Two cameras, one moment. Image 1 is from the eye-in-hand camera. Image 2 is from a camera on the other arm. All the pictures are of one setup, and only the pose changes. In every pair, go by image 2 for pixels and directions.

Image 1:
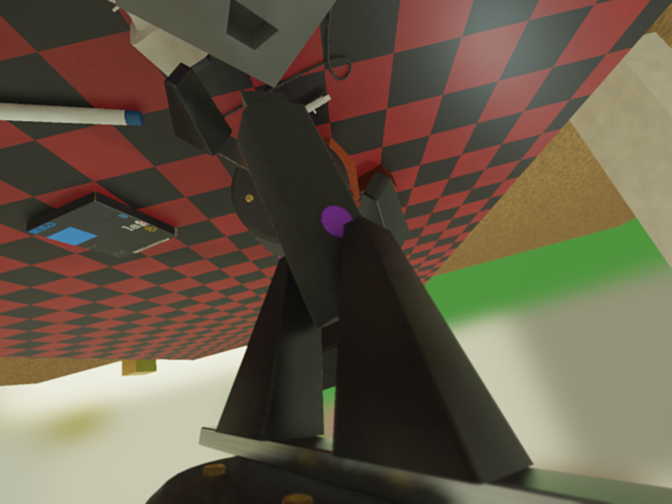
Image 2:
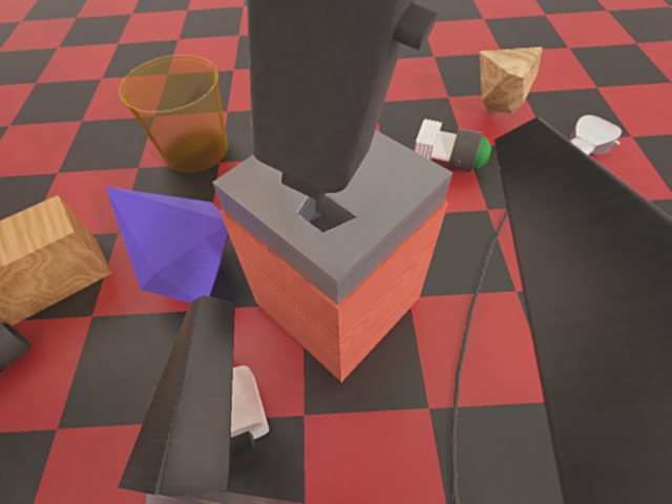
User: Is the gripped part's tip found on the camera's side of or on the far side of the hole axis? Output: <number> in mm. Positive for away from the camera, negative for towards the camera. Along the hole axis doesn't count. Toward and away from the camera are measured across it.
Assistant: -10
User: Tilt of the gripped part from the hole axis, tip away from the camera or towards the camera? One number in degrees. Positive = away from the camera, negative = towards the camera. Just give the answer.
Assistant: 6
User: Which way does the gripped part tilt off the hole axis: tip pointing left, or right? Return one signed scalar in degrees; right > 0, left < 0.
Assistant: -10
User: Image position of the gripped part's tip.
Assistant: x=308, y=180

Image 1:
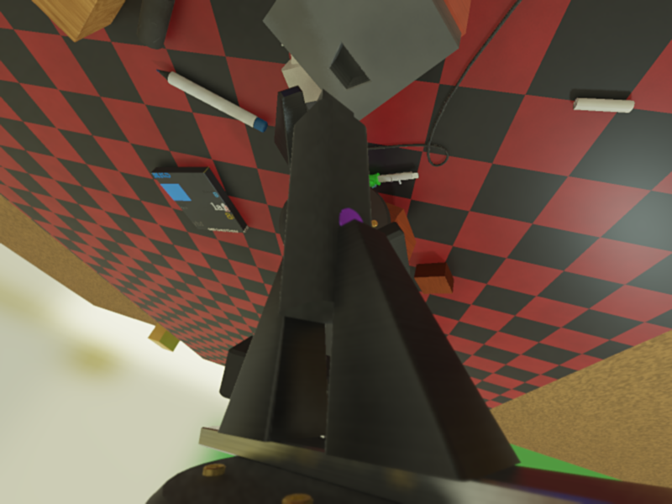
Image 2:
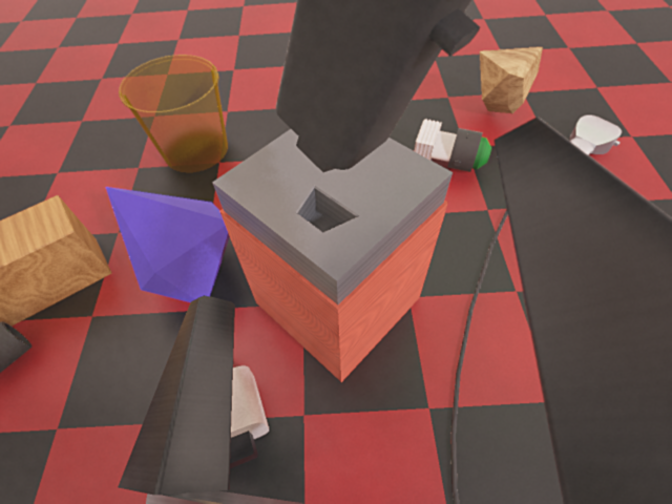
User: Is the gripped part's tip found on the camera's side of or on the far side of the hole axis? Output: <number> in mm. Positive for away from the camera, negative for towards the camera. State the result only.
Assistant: -2
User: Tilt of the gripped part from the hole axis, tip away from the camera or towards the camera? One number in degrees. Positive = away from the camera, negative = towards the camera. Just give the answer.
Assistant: 12
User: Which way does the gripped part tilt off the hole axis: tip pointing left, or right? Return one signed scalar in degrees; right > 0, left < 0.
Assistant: -17
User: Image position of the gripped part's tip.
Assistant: x=322, y=151

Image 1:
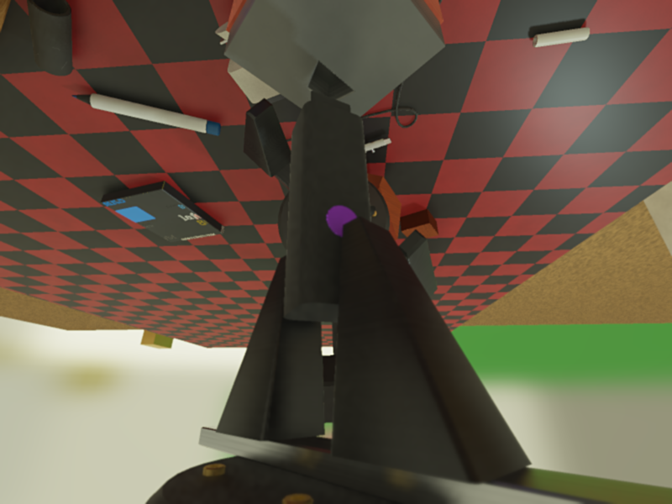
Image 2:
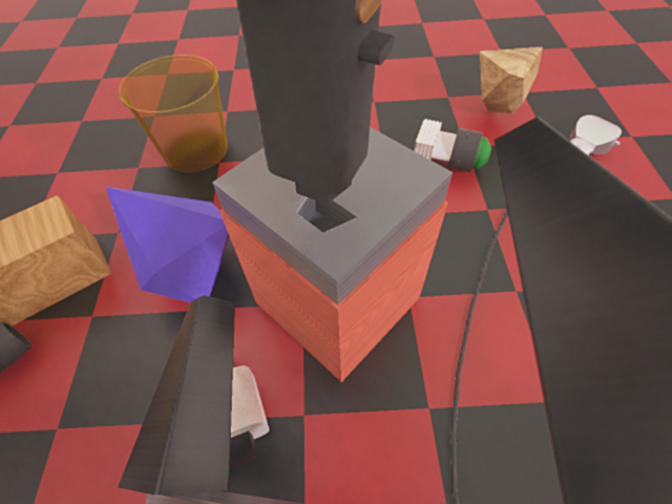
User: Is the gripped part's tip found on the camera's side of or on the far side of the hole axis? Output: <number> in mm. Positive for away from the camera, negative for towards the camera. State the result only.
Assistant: -1
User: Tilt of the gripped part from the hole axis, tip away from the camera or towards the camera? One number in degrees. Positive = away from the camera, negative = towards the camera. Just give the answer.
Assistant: 1
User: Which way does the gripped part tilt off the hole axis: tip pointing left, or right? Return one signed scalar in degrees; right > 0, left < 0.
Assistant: -2
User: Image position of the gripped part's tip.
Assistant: x=319, y=188
